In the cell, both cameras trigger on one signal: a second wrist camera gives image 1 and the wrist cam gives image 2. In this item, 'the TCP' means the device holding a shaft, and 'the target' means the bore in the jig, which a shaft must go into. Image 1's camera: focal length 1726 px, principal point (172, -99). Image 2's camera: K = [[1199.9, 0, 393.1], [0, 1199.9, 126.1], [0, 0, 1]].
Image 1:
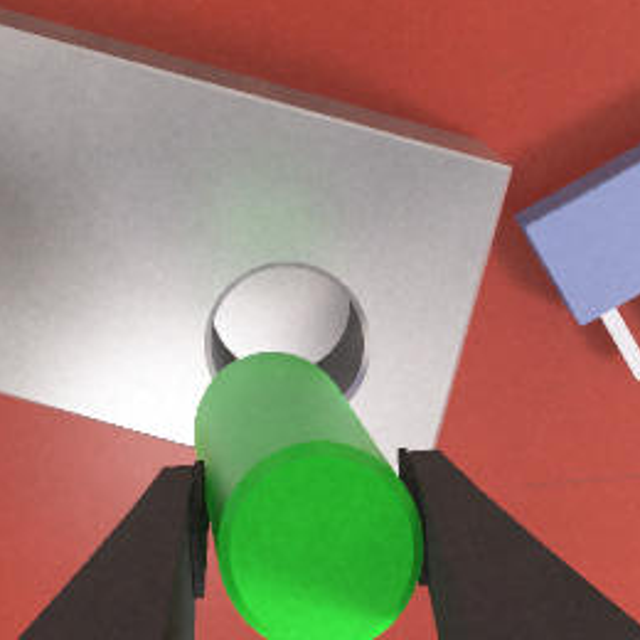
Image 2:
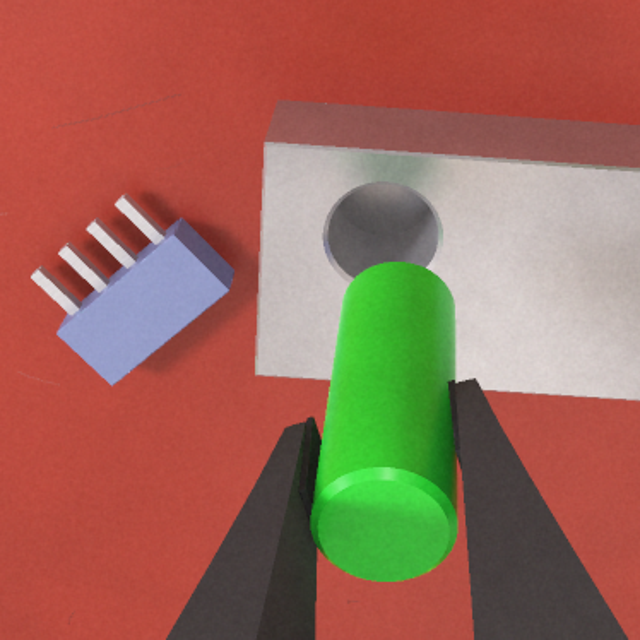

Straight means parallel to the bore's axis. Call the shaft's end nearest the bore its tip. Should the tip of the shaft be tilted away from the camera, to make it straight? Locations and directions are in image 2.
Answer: Yes

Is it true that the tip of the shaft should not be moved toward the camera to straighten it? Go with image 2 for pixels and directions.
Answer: Yes

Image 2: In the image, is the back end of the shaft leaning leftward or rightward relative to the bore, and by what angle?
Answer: Leftward, 2°

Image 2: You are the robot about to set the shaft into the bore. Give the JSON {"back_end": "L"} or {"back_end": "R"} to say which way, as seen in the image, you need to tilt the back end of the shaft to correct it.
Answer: {"back_end": "R"}

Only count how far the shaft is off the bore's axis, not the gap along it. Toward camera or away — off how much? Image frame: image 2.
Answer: 2 mm toward the camera.

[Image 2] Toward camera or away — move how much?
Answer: 2 mm away from the camera.

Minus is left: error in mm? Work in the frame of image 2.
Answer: 3 mm
